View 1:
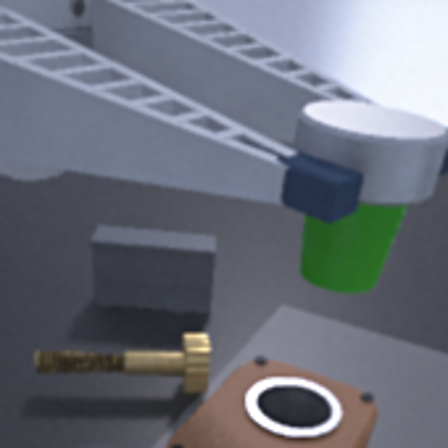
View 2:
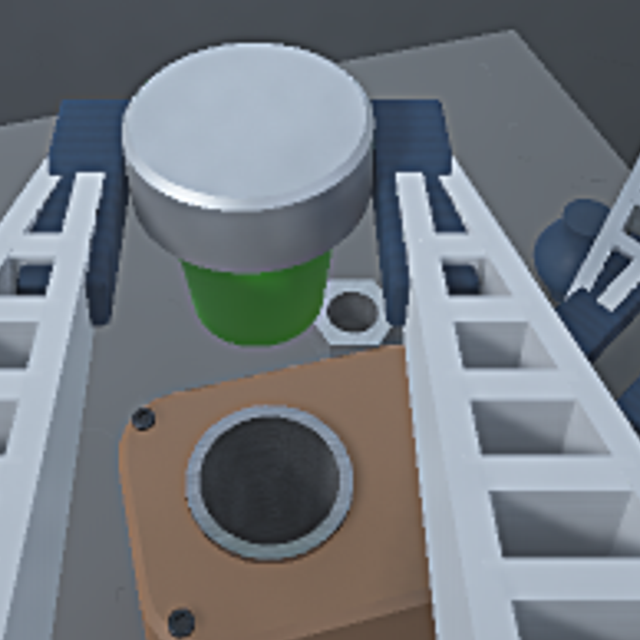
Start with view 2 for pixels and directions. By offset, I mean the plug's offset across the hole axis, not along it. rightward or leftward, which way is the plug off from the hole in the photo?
leftward
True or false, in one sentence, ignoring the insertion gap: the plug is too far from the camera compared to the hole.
True, it is too far from the camera.
